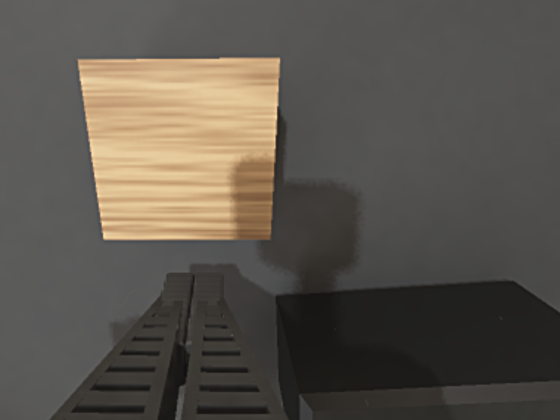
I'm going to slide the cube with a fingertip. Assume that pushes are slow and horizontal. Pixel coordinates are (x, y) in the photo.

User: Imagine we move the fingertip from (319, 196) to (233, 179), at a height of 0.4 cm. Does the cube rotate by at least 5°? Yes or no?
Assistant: Yes

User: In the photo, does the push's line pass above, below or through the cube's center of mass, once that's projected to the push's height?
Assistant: Below it

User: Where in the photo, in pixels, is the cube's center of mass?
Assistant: (191, 140)

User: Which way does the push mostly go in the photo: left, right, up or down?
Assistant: left
